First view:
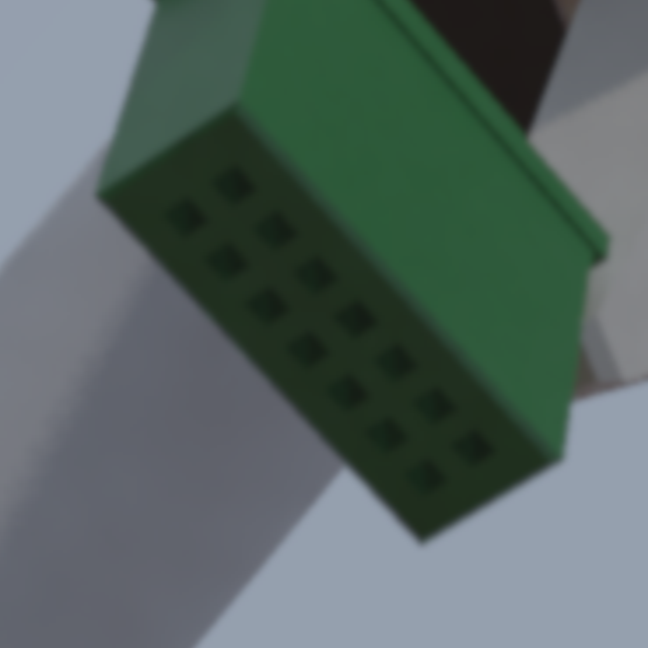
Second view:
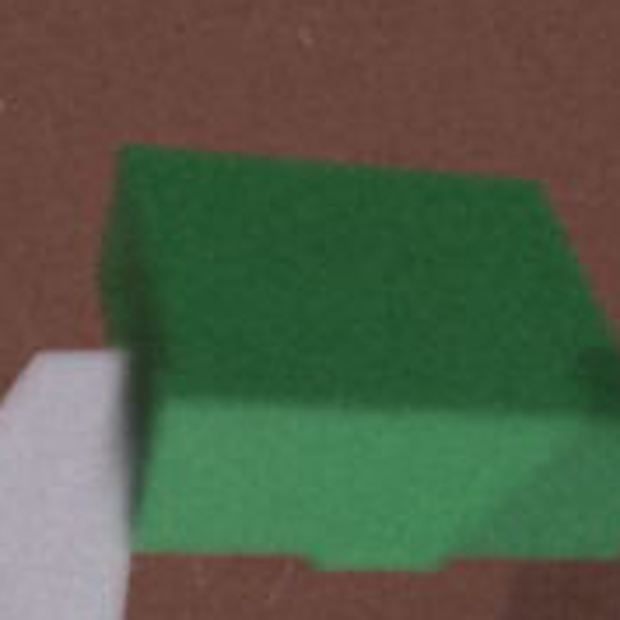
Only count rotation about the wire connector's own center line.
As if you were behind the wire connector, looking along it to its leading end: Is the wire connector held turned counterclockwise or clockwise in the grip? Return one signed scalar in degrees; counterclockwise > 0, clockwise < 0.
-15
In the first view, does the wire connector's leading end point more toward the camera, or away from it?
toward
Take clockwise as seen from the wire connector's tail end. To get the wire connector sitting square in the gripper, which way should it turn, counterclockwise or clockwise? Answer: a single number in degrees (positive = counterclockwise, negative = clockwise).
15
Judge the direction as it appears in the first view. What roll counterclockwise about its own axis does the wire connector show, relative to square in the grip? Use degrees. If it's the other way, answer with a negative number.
15
